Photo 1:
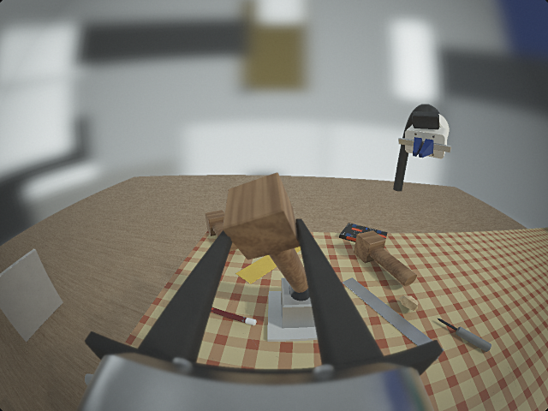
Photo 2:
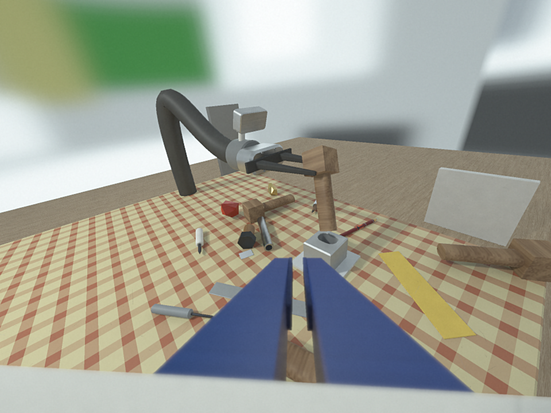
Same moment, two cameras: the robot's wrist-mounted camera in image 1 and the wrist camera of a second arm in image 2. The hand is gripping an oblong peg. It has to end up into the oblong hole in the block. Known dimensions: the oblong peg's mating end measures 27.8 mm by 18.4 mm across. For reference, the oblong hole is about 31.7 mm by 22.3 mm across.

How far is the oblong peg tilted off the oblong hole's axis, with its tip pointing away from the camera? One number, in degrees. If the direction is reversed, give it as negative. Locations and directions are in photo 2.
-29

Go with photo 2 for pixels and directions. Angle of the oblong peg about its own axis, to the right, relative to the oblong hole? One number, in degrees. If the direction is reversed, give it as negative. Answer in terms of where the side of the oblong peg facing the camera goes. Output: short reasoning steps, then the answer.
Across its tip, its midline runs from (320, 230) to (336, 230)
Matched to the oblong hole, that would run from (320, 230) to (336, 230)
So it's rolled about 0°
So: 0

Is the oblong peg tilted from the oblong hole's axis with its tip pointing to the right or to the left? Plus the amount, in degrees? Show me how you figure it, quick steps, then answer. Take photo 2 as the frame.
Tip at (328, 230)
50 mm back along its center line: (324, 198)
If it were straight, that would be at (329, 201)
The difference has a component of 4.9 px to the left
At about 0.69 px/mm, that's 4.9 / 0.69 = 7.1 mm
Its back end leans asin(7.1 / 50) = 8° that way, so its tip points to the right
So: 8° right

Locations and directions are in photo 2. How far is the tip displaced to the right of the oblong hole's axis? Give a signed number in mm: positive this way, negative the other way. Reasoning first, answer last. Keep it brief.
Tip at (328, 230), oblong hole at (327, 238)
Gap along the axis ≈ 13.9 mm
Pushed straight in, it lands at (328, 237)
Its miss has a component of 0.5 px to the right
Scale that way ≈ 0.66 px/mm
Offset = 0.5 / 0.66 = 0.8 mm
So: 0.8

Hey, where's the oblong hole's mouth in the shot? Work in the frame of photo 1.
(300, 290)

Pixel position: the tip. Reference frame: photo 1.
(300, 280)

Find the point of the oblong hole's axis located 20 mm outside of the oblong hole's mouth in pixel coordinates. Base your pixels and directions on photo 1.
(301, 276)

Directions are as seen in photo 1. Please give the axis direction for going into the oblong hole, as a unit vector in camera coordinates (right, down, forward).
[0.00, 0.94, 0.35]

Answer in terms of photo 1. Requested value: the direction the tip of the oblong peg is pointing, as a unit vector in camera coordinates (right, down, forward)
[0.34, 0.68, 0.65]

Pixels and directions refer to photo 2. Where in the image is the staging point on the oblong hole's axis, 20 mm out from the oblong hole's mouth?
(327, 227)

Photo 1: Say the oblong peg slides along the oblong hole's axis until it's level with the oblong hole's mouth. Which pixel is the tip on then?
(299, 290)
